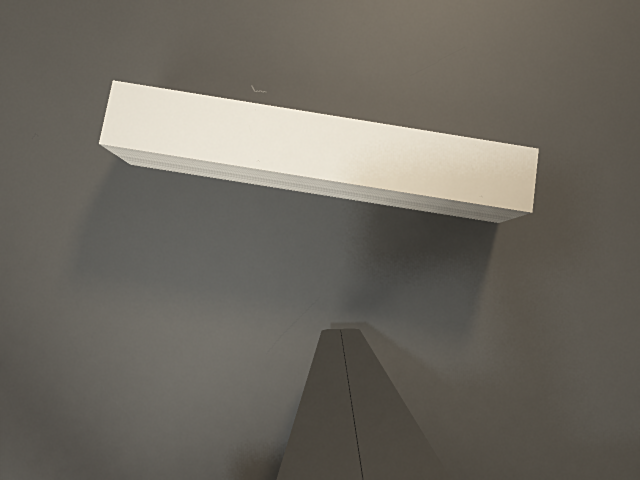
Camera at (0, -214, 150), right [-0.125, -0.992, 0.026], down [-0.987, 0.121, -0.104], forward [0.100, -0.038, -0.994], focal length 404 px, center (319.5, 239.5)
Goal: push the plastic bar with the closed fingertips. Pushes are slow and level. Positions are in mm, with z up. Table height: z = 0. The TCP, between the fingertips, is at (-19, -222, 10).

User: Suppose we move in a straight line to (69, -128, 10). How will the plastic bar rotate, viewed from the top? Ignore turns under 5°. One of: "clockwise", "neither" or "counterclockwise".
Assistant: neither

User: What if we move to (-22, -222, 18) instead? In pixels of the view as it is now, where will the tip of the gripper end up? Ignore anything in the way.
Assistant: (343, 348)

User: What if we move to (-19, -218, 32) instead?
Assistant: (333, 347)
